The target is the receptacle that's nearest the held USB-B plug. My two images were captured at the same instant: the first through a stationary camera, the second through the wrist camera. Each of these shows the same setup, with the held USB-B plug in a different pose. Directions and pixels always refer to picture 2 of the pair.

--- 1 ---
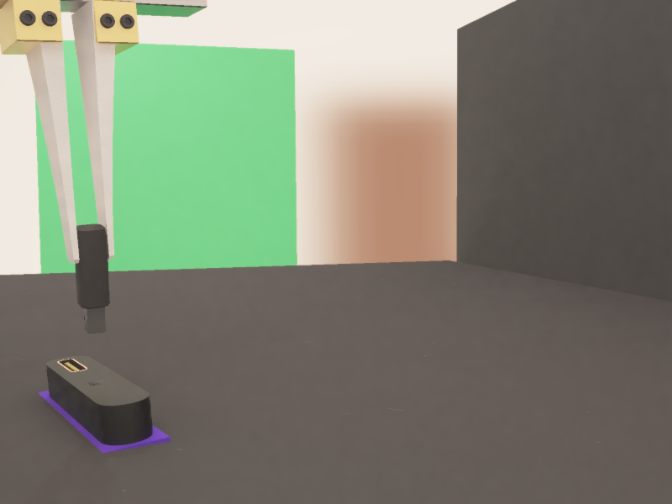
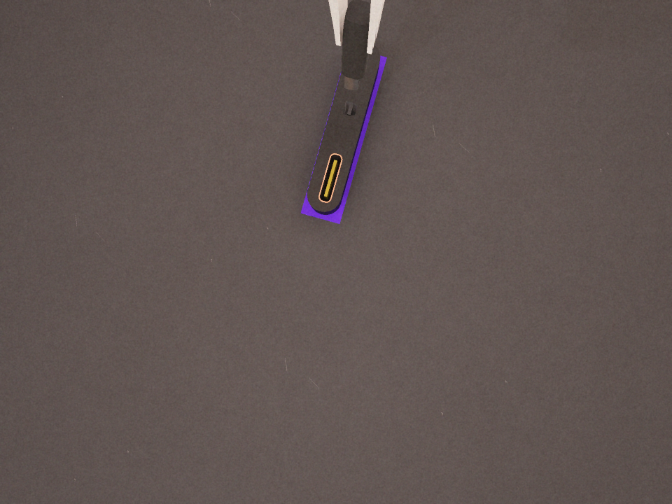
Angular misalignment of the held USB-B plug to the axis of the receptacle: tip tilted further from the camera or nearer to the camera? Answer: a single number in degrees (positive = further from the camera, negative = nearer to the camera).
-10
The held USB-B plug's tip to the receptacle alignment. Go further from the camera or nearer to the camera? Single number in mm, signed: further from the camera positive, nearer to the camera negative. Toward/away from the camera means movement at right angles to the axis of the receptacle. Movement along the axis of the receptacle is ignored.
-3.7
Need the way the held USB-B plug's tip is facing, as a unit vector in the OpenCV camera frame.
[-0.02, 0.19, 0.98]
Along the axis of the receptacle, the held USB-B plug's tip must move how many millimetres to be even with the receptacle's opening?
23.8 mm

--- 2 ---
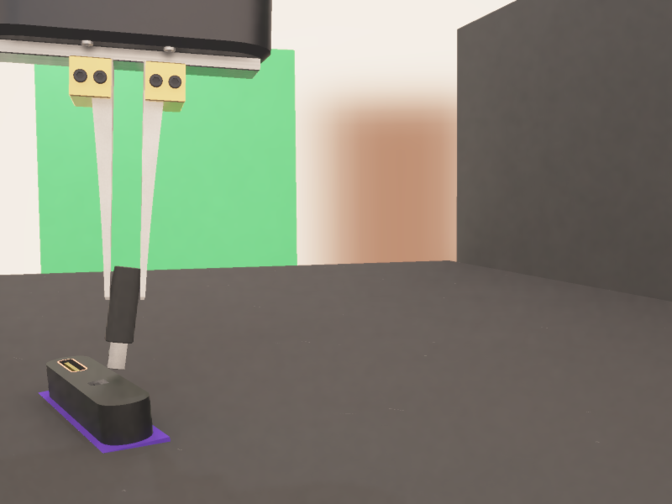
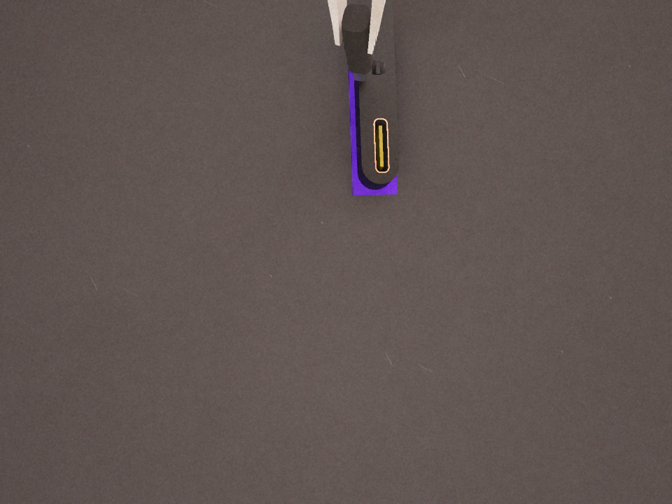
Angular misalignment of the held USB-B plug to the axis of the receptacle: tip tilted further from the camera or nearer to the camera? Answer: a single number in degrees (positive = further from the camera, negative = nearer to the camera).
5
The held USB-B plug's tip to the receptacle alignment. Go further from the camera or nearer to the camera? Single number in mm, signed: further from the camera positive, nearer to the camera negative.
9.1
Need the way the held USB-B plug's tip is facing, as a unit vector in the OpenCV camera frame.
[0.13, 0.01, 0.99]
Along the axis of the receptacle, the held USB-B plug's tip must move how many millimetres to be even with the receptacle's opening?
3.6 mm

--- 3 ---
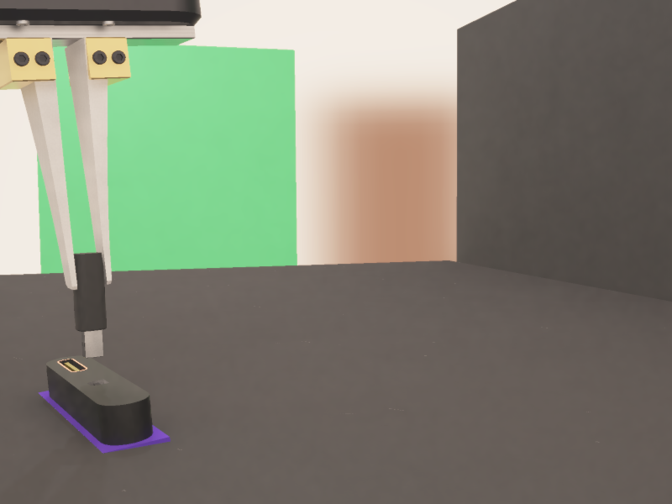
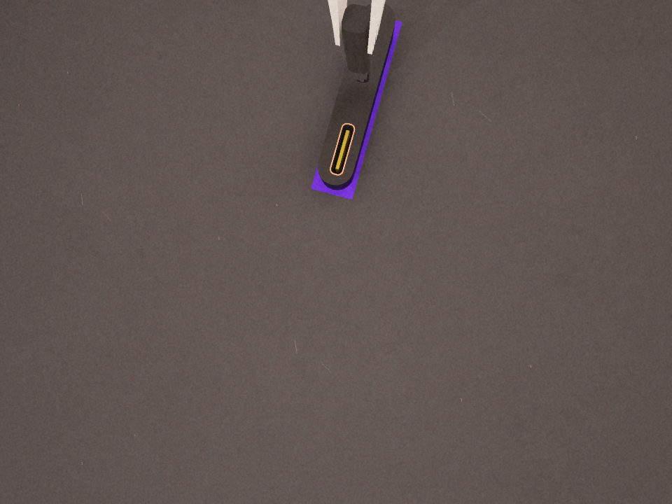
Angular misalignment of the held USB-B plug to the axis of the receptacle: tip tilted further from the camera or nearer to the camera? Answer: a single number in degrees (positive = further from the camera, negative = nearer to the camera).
1
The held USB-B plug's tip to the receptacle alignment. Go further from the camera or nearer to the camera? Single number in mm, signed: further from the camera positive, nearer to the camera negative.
4.3
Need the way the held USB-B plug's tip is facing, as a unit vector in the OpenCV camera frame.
[0.12, -0.01, 0.99]
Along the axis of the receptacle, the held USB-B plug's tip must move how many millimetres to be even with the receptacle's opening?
11.0 mm

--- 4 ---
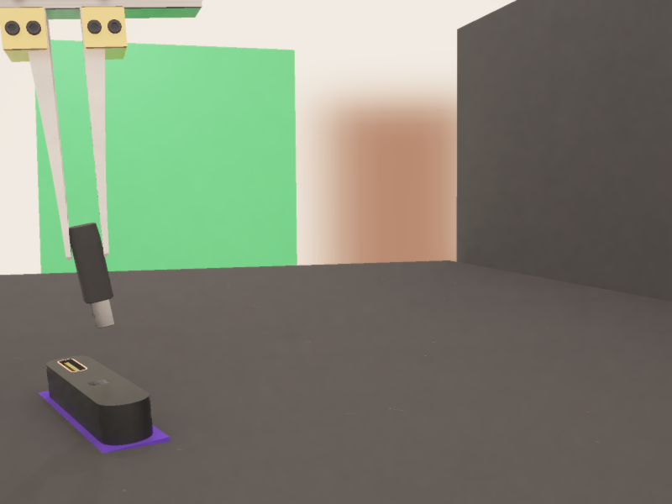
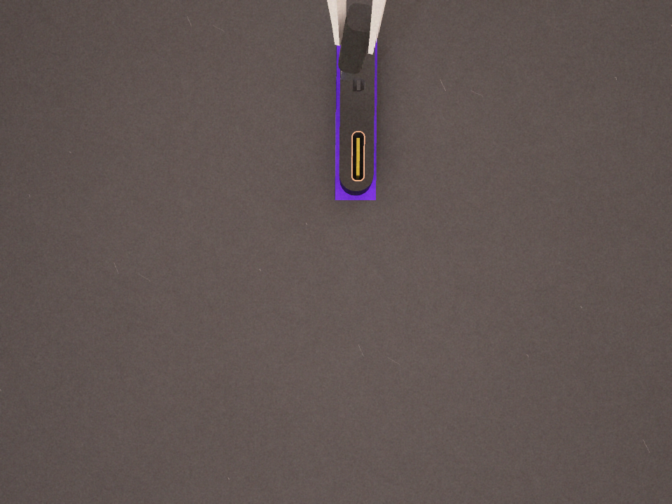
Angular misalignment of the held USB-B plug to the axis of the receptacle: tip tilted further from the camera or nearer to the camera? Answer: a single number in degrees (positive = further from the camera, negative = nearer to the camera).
0
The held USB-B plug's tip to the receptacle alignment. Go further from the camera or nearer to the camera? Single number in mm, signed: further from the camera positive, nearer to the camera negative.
5.8
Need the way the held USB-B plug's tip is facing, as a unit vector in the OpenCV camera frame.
[-0.09, 0.01, 1.00]
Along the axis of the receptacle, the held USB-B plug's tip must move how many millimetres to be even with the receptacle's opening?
23.6 mm

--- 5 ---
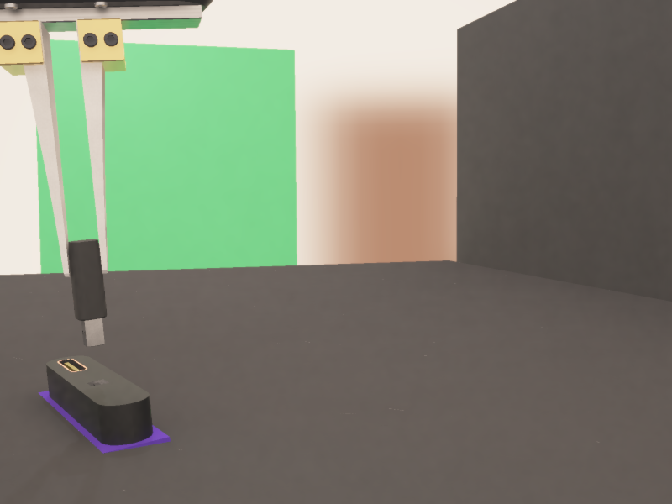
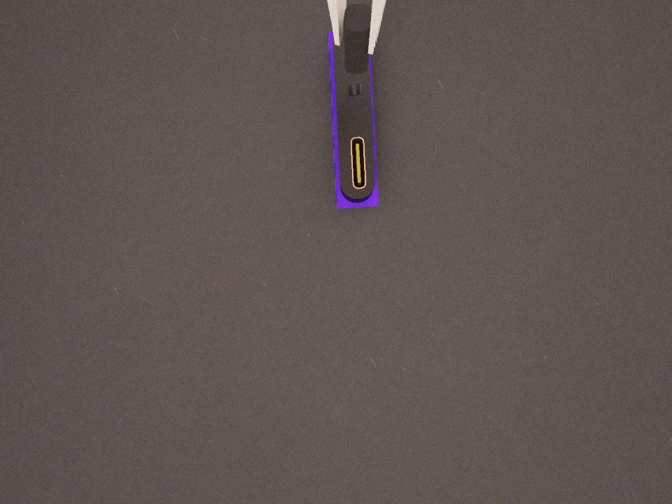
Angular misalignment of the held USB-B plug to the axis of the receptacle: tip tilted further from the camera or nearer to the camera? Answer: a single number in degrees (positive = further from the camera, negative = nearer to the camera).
0
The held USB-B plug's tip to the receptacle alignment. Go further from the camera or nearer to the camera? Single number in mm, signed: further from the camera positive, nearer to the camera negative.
0.1
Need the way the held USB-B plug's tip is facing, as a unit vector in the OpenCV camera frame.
[0.03, 0.01, 1.00]
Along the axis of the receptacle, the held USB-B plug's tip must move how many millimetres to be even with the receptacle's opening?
16.9 mm

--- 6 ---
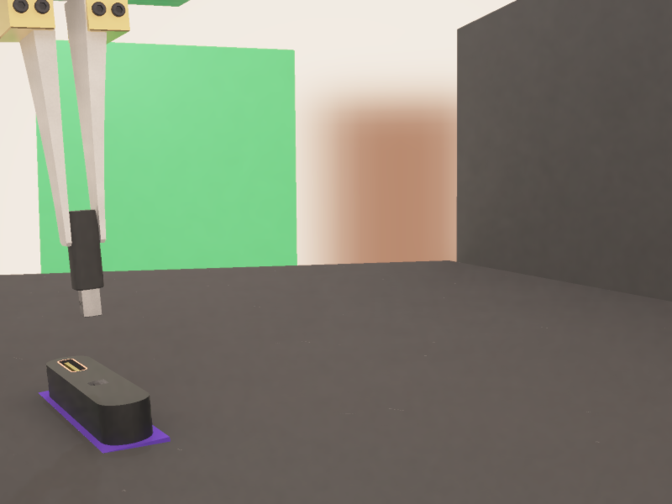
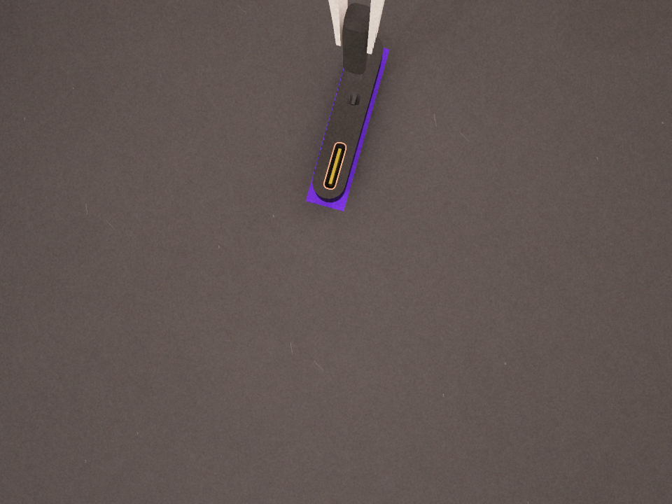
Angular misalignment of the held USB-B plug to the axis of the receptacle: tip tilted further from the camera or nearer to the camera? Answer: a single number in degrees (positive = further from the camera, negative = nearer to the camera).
0
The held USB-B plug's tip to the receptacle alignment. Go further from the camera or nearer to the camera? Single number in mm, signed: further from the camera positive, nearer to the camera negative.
0.0
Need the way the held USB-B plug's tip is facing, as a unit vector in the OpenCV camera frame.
[0.03, 0.01, 1.00]
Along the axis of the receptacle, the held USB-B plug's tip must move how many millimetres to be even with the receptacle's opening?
29.9 mm
